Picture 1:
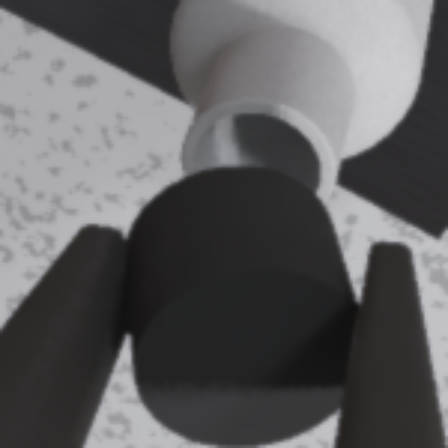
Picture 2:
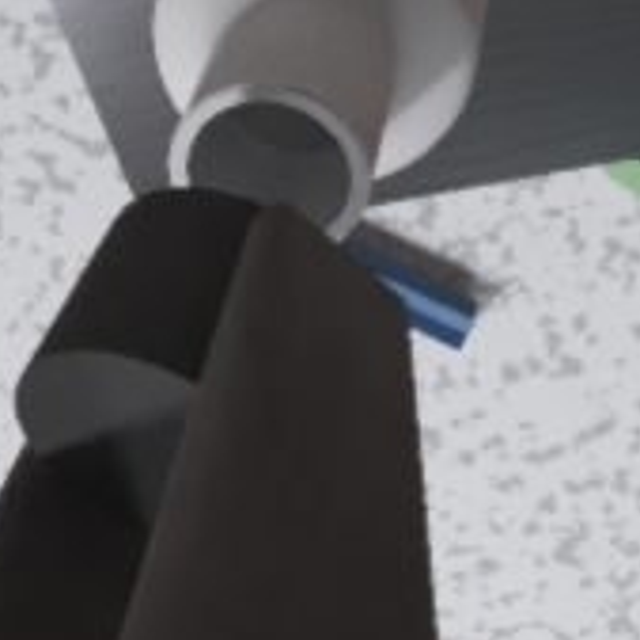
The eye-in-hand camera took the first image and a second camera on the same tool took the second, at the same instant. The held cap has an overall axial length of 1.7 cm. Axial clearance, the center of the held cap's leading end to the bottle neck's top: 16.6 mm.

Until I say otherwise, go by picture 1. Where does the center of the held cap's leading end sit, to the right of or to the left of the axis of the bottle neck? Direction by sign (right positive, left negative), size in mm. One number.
0
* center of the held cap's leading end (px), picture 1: [229, 254]
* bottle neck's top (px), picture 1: [257, 168]
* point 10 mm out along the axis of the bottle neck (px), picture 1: [240, 220]
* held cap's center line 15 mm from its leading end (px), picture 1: [249, 350]
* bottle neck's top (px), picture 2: [268, 175]
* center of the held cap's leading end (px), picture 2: [235, 288]
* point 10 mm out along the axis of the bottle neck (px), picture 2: [247, 238]
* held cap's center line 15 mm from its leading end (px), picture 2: [159, 434]
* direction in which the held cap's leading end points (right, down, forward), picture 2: [0.31, -0.78, 0.54]
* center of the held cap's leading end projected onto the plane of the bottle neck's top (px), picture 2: [271, 180]
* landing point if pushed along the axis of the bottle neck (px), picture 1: [258, 164]
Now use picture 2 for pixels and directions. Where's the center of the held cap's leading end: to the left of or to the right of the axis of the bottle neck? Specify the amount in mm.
0 mm
